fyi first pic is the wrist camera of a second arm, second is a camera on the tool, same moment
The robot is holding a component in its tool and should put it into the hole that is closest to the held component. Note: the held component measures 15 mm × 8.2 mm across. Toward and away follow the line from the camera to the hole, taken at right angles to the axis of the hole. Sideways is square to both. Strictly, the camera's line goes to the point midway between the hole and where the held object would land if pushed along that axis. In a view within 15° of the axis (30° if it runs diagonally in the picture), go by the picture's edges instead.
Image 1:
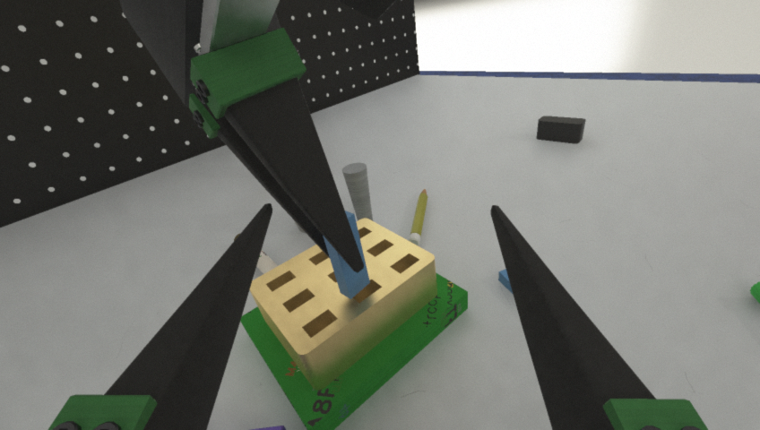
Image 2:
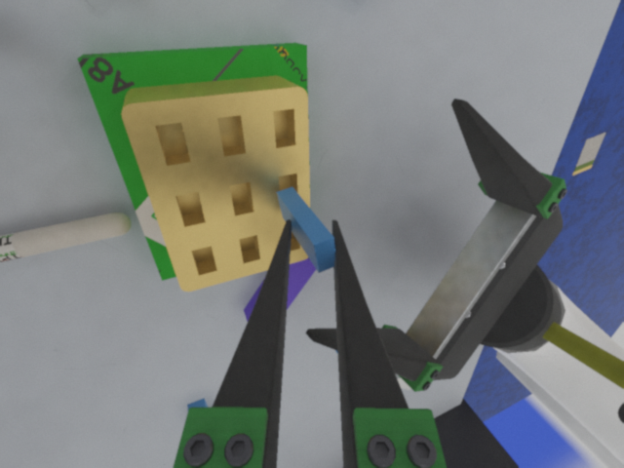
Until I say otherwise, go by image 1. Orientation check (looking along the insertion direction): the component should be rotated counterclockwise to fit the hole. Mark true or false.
False
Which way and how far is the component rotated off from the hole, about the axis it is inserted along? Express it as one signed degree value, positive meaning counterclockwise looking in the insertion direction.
+8°
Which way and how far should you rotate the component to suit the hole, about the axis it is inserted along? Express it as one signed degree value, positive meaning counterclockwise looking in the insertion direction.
-8°
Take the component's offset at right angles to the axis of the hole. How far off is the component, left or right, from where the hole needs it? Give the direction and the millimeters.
5.1 mm left
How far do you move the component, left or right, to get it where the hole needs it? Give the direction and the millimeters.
5.1 mm right
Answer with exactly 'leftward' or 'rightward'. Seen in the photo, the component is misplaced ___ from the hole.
leftward
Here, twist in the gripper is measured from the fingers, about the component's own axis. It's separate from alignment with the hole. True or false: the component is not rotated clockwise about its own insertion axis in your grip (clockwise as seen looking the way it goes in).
True
